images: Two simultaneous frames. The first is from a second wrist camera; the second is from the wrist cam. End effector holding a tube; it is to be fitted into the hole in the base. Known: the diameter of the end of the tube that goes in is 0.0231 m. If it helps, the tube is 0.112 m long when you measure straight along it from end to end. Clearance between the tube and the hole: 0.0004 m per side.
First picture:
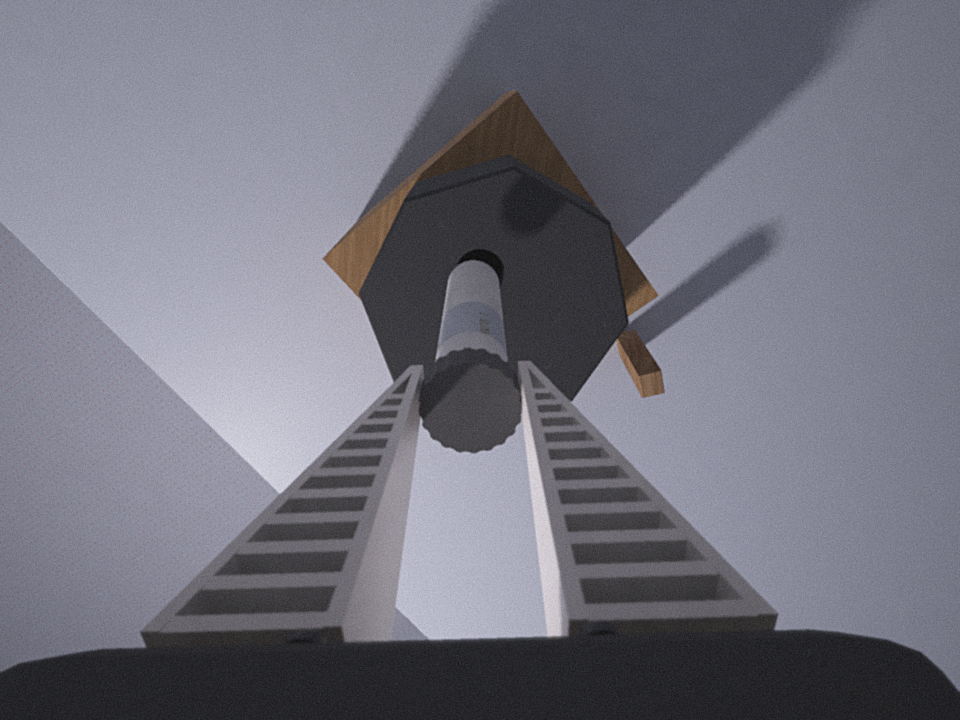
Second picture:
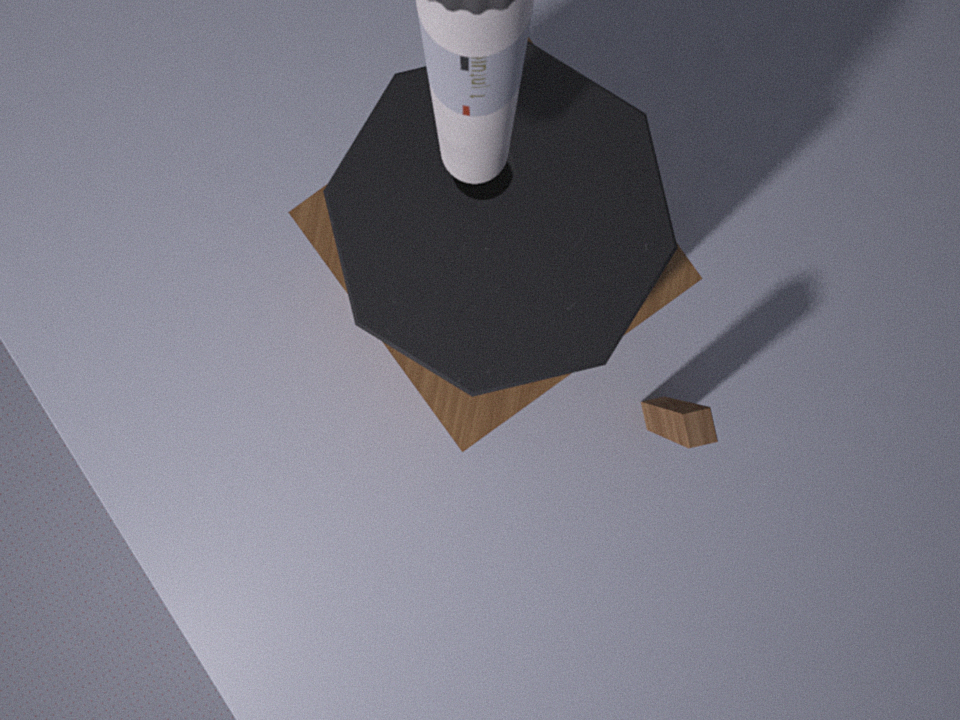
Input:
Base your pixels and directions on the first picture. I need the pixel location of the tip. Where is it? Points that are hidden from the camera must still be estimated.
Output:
(473, 284)
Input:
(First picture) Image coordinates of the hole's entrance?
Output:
(480, 273)
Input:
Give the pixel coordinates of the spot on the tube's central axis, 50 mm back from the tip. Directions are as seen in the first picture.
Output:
(472, 326)
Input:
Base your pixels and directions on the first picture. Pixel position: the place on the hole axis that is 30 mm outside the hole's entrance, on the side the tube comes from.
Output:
(480, 293)
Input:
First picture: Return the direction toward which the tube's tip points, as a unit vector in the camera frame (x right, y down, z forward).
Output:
[0.00, -0.43, 0.90]
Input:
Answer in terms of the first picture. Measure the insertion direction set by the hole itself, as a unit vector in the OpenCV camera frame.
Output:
[0.01, -0.43, 0.90]
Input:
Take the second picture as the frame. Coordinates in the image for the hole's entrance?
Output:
(482, 168)
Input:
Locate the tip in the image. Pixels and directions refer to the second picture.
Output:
(474, 150)
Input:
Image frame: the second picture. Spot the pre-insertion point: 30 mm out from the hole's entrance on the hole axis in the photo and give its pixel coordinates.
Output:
(484, 137)
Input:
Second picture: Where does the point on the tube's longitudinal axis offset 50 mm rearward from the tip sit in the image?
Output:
(474, 79)
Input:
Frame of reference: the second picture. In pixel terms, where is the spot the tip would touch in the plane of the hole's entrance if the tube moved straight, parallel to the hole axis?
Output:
(474, 167)
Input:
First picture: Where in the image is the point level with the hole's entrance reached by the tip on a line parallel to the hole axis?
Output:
(473, 273)
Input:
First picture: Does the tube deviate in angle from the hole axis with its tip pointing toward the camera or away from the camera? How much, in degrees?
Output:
Away, 0.1°
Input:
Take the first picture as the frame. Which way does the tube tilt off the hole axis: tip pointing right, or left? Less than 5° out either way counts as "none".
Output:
none
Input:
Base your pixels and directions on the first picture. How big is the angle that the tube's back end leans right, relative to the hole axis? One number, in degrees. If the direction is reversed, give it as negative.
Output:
0.0
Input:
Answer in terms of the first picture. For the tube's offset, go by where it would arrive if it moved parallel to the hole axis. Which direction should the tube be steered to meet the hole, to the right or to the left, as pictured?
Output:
It should be steered to the right.
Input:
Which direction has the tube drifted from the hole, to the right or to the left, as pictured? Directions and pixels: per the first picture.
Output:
It has drifted to the left.
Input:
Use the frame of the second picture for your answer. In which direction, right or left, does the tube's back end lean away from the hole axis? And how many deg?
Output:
0.0°
